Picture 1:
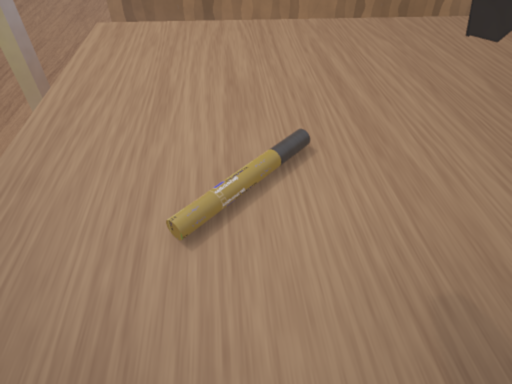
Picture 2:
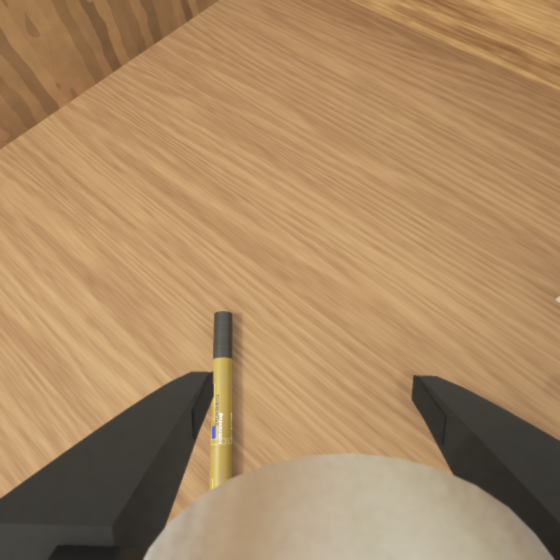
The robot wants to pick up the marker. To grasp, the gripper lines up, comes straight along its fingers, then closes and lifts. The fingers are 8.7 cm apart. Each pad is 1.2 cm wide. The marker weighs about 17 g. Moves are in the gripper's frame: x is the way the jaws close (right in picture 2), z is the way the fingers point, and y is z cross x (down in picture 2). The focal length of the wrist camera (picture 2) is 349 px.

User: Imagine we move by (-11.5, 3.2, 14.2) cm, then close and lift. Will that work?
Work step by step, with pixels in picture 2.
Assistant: Open fingertips: (119, 334) and (218, 336)
Their height above the table: 0.8 cm
Way in: a finger hits the marker at (219, 348).
Answer: No

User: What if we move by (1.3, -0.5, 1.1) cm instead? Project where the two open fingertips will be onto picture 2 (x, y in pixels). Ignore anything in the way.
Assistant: (245, 362) and (433, 365)

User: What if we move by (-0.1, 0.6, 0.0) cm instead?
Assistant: (211, 395) and (408, 399)

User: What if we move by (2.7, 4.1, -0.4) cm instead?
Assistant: (273, 471) and (468, 476)

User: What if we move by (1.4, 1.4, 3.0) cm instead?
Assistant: (252, 380) and (417, 383)

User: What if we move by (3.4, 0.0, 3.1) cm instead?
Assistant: (290, 356) and (458, 358)

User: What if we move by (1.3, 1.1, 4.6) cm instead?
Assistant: (254, 363) and (406, 366)

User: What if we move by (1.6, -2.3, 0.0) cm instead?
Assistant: (248, 333) and (453, 336)

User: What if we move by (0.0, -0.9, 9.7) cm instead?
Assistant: (243, 304) and (366, 305)
